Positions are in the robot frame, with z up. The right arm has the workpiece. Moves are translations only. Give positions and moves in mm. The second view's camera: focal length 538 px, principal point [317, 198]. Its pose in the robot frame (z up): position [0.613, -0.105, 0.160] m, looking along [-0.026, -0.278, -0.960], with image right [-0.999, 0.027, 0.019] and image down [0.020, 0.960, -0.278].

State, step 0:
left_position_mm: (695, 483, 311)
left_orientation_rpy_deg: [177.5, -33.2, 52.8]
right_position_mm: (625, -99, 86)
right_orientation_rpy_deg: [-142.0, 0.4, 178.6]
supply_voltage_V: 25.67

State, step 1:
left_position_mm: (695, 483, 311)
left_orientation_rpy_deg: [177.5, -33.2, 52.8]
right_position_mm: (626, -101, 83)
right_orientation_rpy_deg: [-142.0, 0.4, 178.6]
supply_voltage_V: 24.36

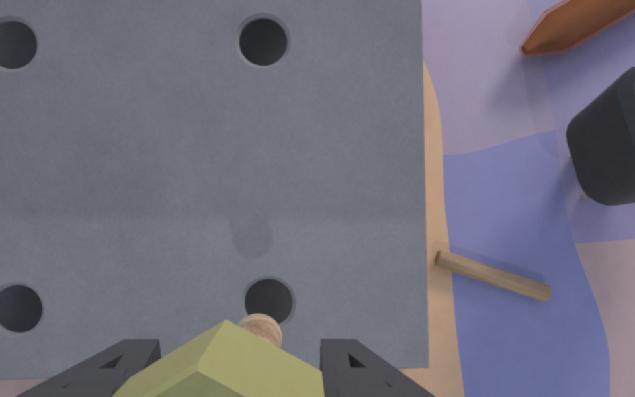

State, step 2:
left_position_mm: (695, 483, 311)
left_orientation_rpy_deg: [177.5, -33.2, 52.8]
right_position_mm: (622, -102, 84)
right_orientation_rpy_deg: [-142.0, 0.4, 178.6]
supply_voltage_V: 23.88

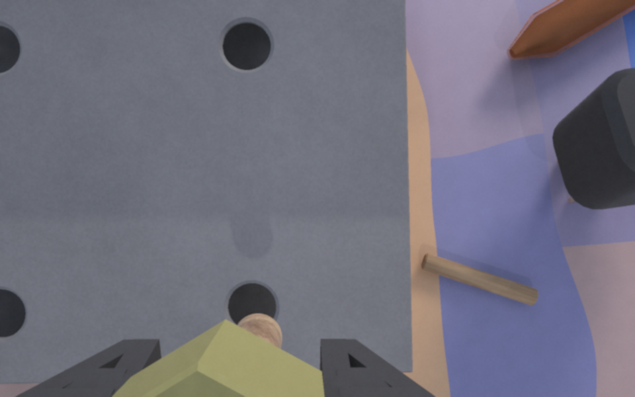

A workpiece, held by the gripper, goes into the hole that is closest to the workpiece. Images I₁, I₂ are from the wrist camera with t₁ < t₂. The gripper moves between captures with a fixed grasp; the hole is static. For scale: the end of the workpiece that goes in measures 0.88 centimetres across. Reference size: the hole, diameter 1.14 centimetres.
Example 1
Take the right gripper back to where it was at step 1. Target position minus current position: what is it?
(4, 1, -1)
